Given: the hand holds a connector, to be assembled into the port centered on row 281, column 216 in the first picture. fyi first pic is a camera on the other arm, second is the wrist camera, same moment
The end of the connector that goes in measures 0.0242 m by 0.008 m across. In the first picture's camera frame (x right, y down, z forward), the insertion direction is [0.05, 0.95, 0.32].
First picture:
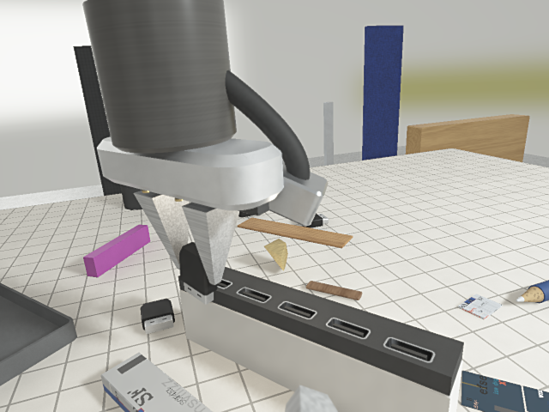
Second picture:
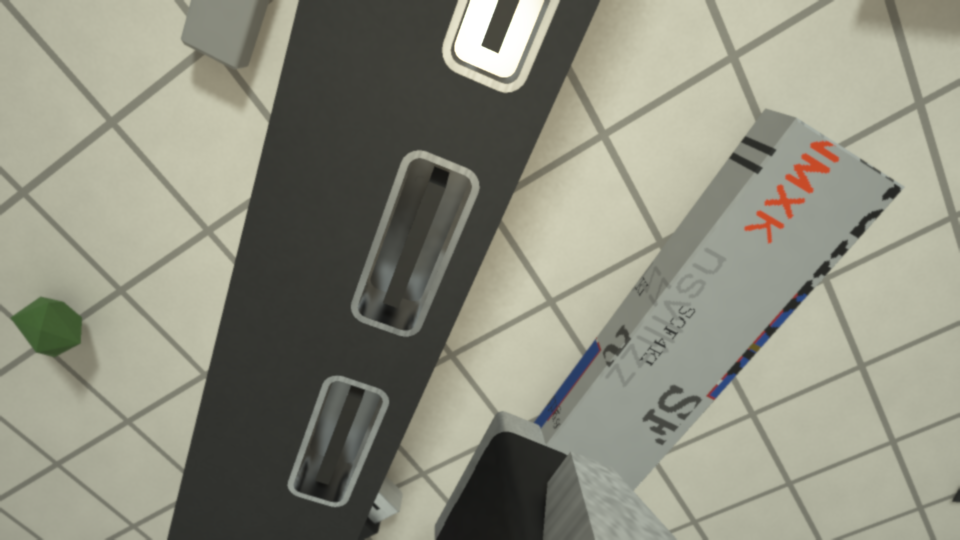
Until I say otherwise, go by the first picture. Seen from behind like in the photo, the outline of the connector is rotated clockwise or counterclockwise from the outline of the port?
clockwise

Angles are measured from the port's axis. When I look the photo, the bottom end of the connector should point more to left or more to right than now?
right

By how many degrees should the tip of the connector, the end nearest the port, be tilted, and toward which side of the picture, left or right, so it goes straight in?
5.6° to the right

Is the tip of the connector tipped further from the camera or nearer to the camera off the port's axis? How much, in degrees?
further, 7.8 degrees

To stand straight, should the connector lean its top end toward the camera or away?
away

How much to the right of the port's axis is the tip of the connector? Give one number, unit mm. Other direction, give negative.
-14.1

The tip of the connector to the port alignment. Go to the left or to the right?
right

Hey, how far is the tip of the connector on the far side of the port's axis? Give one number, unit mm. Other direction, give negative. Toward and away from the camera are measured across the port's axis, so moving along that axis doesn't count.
-20.4

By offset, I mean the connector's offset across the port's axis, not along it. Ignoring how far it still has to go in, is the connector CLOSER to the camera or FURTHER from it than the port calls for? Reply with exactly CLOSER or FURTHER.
CLOSER
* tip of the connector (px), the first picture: (198, 294)
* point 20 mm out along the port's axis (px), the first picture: (213, 258)
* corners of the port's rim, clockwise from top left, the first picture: (201, 280), (208, 275), (232, 283), (224, 288)
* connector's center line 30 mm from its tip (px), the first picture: (198, 259)
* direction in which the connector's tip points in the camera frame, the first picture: [-0.07, 0.90, 0.42]
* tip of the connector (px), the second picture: (486, 478)
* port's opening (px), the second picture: (336, 445)
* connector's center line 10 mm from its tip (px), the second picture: (492, 523)
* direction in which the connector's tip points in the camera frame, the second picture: [-0.07, -0.27, 0.96]
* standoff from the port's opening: 3.1 mm
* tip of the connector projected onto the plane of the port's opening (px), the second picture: (486, 464)
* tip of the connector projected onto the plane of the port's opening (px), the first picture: (199, 298)
